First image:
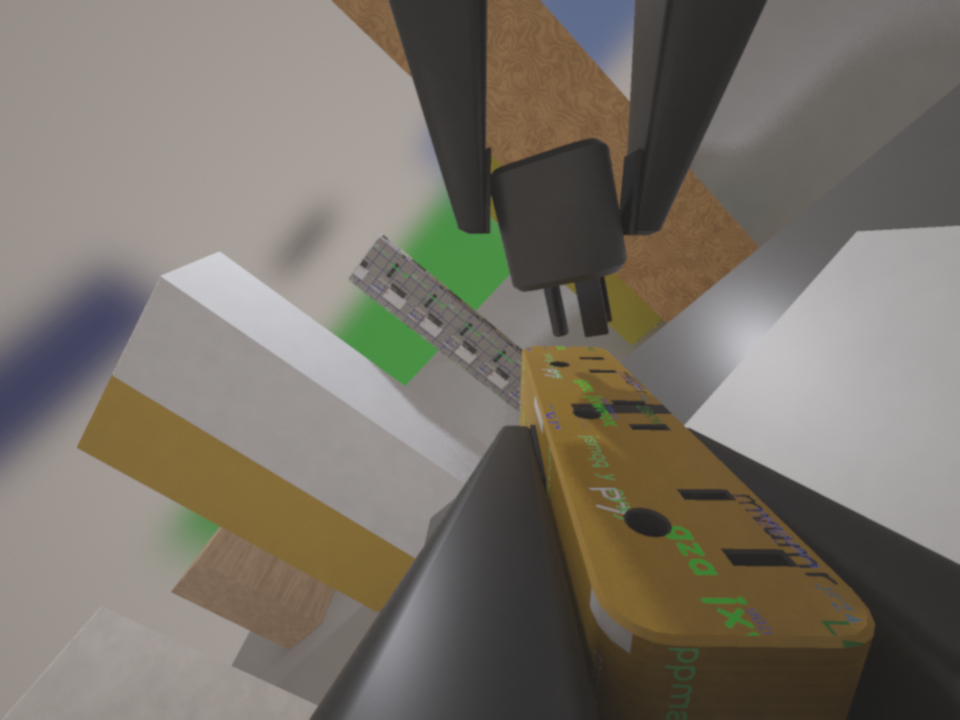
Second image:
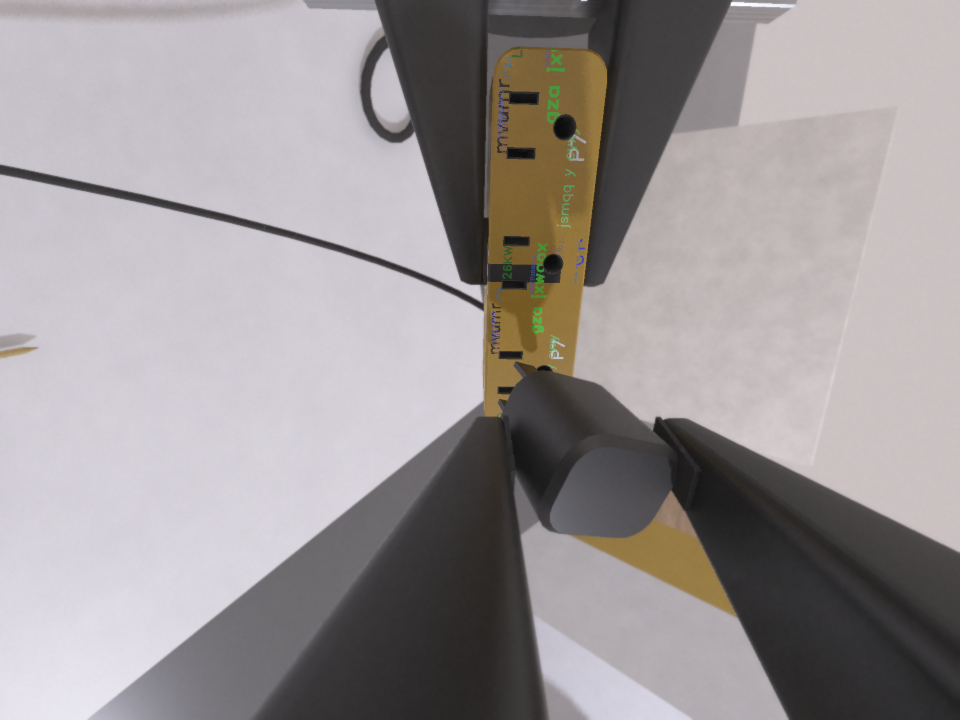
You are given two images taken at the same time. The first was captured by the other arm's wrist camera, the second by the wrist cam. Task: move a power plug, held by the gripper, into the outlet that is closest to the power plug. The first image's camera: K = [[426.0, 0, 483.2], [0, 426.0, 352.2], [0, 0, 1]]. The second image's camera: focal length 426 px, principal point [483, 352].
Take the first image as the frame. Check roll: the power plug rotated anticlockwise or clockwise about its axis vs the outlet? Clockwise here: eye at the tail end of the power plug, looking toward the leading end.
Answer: Clockwise
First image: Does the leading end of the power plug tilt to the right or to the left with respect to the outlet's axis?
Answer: Right
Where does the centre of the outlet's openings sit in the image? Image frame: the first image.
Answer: [579, 364]
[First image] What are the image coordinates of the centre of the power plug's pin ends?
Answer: [581, 331]
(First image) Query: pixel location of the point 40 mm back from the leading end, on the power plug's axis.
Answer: [552, 188]
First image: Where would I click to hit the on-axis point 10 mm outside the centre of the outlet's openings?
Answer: [582, 331]
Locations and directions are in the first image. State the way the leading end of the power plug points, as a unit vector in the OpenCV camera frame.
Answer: [0.25, 0.94, 0.25]
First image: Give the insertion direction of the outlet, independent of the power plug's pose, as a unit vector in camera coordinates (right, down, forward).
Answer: [-0.01, 0.96, 0.27]
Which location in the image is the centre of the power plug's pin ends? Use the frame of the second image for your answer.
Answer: [529, 387]
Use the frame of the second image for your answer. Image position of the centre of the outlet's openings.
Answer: [525, 373]
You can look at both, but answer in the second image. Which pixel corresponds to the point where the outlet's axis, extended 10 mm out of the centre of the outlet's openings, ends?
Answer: [529, 387]
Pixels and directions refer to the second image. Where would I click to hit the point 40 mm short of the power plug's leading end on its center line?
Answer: [596, 471]
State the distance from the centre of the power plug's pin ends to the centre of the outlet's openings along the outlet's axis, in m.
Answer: 0.0098 m
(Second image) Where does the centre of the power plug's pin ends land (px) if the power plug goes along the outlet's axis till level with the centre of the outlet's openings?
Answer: [526, 373]
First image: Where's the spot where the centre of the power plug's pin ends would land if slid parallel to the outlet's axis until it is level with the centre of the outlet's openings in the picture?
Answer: [579, 364]
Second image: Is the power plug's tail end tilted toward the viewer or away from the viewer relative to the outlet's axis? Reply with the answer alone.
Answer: Away
